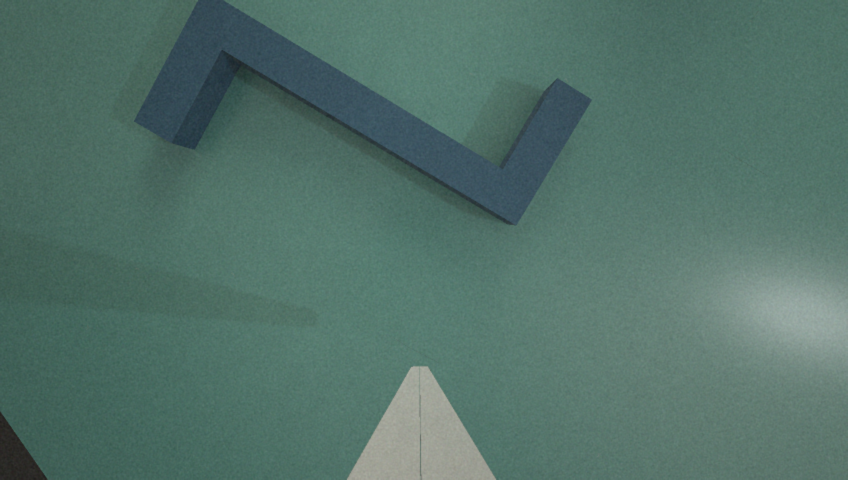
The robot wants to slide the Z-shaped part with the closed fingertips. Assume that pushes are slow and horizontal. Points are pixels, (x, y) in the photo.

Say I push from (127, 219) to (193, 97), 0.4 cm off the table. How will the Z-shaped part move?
It slides, and turns clockwise by about 10° (seen from above).
